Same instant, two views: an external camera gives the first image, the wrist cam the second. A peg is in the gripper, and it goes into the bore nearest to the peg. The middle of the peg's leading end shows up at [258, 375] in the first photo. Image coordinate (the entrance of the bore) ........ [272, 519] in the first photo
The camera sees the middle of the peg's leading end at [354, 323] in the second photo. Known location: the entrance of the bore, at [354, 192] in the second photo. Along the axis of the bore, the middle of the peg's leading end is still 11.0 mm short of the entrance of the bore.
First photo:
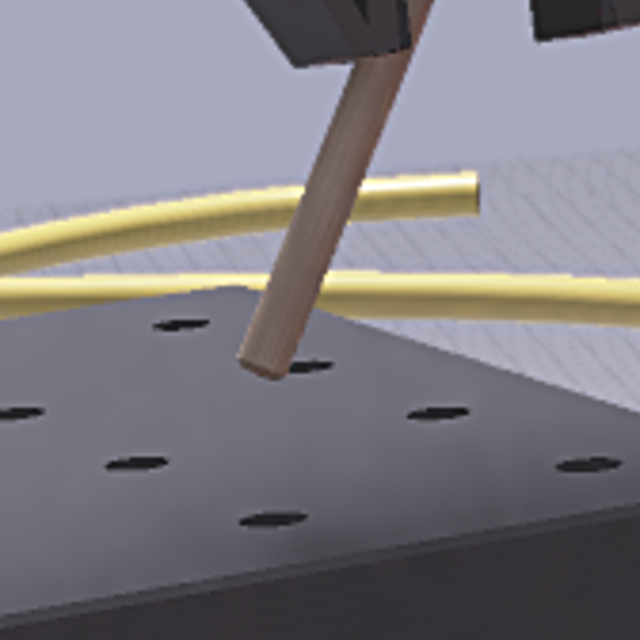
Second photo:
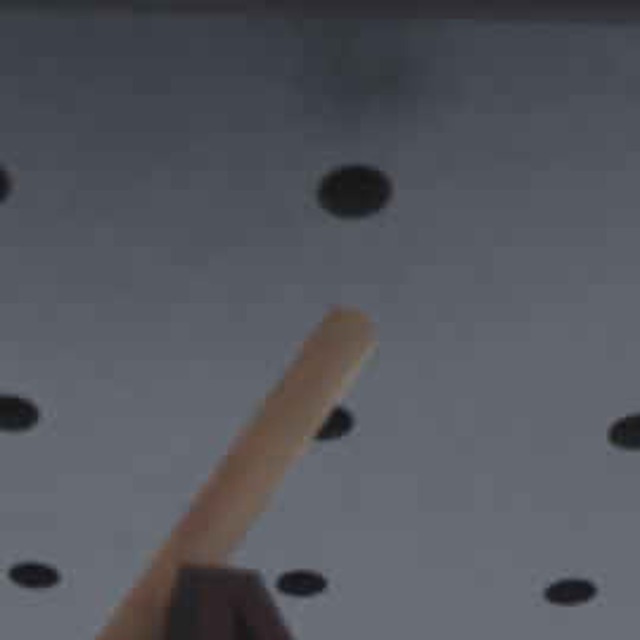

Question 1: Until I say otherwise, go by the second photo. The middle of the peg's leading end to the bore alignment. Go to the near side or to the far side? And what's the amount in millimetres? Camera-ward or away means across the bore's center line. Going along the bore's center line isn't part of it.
0 mm
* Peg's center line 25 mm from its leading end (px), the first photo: [379, 69]
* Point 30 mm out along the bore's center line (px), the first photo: [240, 128]
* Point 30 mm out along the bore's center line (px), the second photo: [356, 560]
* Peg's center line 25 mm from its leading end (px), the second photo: [164, 598]
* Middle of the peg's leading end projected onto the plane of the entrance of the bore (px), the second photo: [354, 197]
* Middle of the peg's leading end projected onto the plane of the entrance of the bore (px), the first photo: [270, 518]
